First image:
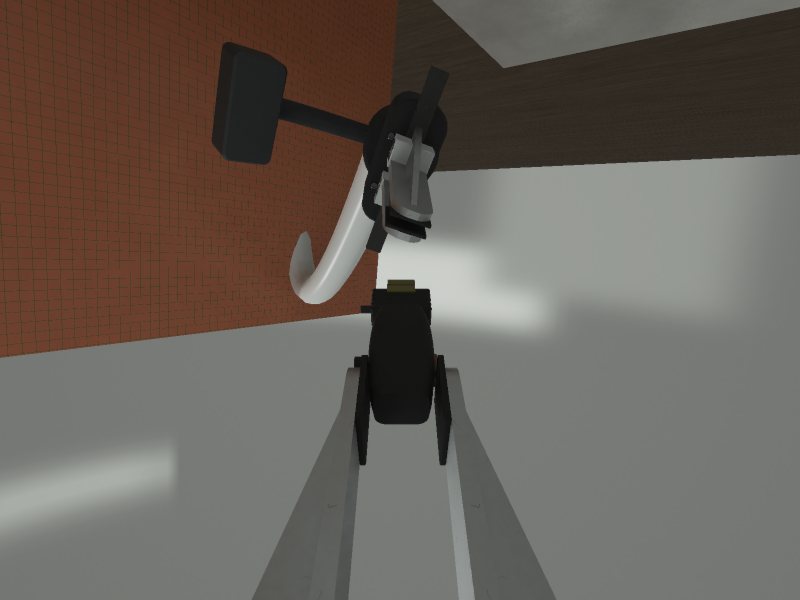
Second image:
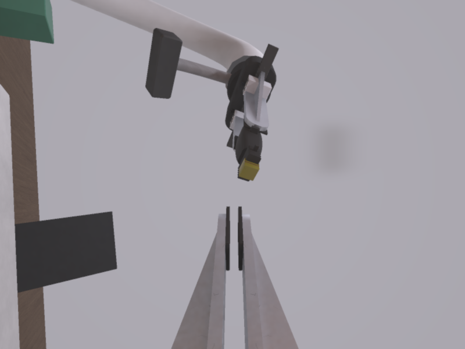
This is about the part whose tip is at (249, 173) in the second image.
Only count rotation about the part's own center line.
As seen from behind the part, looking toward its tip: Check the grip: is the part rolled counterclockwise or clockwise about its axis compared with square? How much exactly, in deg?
0 degrees
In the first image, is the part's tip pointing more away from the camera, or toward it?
away
